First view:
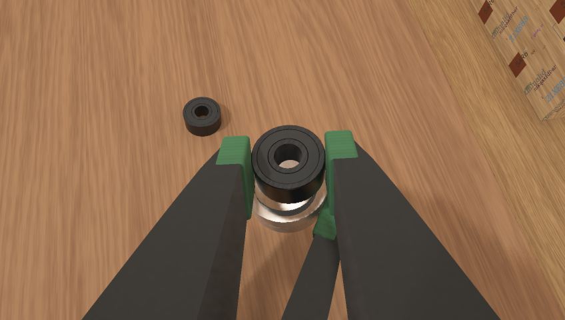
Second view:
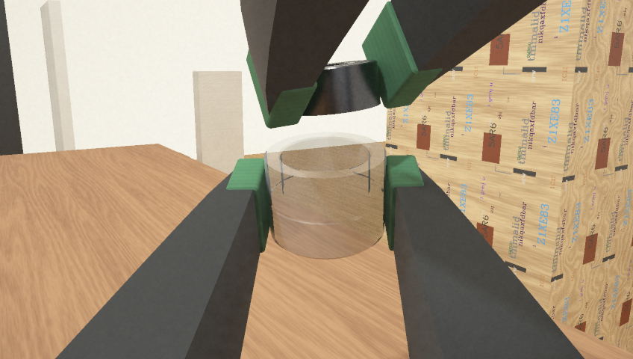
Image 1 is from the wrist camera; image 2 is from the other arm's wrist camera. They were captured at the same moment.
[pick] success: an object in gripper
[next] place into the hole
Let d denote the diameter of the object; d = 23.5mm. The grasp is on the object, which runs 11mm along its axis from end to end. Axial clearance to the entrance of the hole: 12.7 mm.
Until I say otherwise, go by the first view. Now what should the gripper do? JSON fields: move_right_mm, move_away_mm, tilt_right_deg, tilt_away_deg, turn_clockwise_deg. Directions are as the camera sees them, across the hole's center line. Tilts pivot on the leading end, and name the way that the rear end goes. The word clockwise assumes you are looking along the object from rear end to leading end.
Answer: {"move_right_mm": -2.2, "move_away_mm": 2.2, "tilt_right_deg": -1, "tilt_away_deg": -11, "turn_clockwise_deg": 0}
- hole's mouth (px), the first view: (284, 177)
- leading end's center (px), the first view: (289, 171)
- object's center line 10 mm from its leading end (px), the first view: (288, 156)
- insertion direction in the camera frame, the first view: [0.05, 0.32, 0.95]
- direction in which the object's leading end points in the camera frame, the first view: [0.06, 0.49, 0.87]
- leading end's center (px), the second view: (335, 107)
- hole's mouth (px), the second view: (325, 152)
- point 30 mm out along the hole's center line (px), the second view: (321, 38)
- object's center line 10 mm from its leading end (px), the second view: (330, 68)
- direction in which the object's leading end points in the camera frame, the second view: [0.11, 0.96, 0.26]
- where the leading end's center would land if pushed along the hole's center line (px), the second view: (336, 153)
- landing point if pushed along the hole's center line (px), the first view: (291, 181)
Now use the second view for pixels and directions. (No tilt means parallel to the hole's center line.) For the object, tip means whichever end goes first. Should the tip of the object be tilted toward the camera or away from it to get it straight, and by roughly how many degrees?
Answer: Away from the camera, 10°
